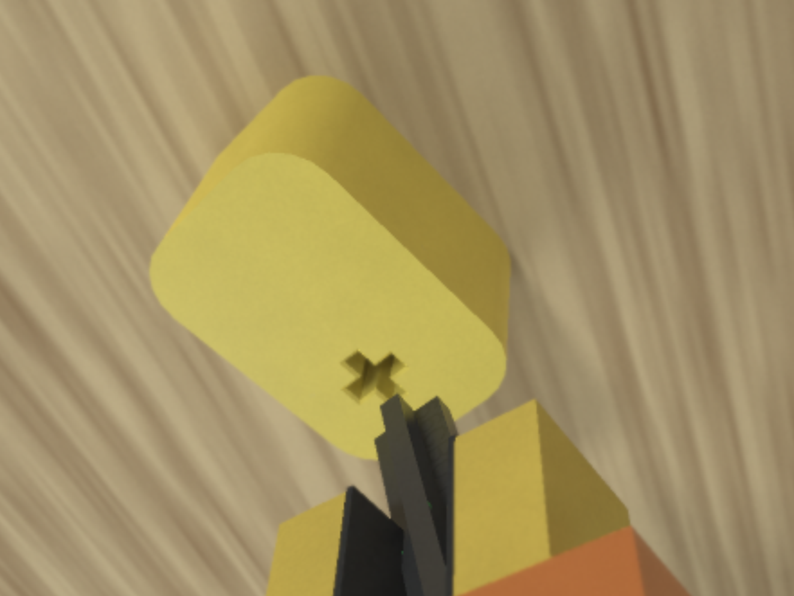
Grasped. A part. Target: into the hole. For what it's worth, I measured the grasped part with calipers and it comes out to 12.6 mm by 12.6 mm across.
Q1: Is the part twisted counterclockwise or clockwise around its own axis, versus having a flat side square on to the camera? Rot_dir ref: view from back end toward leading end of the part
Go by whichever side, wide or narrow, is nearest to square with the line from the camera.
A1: counterclockwise

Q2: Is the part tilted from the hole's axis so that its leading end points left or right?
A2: left

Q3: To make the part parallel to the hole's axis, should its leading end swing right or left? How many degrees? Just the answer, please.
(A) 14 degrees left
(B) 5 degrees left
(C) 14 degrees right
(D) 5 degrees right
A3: C

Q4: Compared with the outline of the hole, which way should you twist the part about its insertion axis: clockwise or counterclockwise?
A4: Twist it counterclockwise.

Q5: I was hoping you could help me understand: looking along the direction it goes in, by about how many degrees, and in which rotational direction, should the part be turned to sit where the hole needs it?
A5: 9° counterclockwise

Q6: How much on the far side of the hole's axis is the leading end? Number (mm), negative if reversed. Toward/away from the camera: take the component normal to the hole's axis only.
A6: -15.1

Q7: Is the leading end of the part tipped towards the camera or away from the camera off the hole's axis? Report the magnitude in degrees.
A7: away, 8 degrees

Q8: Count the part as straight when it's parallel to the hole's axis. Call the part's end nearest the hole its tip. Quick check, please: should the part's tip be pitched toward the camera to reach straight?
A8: Yes
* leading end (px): (411, 422)
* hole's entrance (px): (375, 379)
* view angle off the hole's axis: 38 degrees
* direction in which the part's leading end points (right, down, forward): [-0.19, -0.54, 0.82]
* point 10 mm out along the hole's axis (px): (367, 410)
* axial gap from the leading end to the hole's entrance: 29.0 mm
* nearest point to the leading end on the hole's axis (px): (351, 480)
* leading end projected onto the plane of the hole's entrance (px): (427, 323)
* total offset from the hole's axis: 17.0 mm
